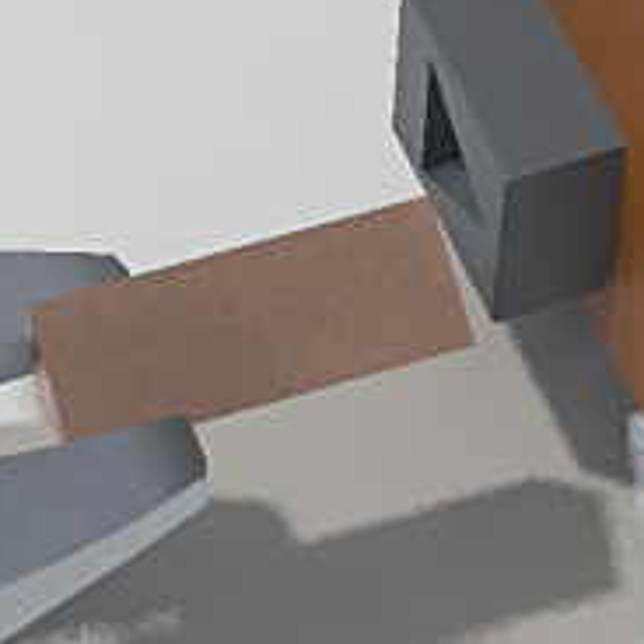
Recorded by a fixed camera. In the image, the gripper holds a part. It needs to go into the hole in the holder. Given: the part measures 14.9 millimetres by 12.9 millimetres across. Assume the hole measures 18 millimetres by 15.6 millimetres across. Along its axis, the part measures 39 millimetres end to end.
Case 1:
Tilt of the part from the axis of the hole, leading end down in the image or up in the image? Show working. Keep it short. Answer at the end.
Leading end at (443, 277)
30 mm back along its center line: (141, 361)
If it were straight, that would be at (145, 370)
The difference has a component of 10.1 px up in the image
At about 10.75 px/mm, that's 10.1 / 10.75 = 0.9 mm
Its tail end leans asin(0.9 / 30) = 2° that way, so its leading end points down in the image
Final answer: down
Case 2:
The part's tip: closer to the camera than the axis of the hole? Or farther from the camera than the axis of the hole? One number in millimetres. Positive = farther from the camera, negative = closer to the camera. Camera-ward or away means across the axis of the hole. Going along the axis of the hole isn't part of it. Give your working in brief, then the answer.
Leading end at (443, 277), hole at (446, 153)
Gap along the axis ≈ 6.2 mm
Pushed straight in, it lands at (503, 258)
Its miss has a component of 23.8 px closer to the camera
Scale that way ≈ 2.91 px/mm
Offset = 23.8 / 2.91 = 8.2 mm
Final answer: -8.2
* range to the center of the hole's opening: 35.5 cm
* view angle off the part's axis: 76 degrees
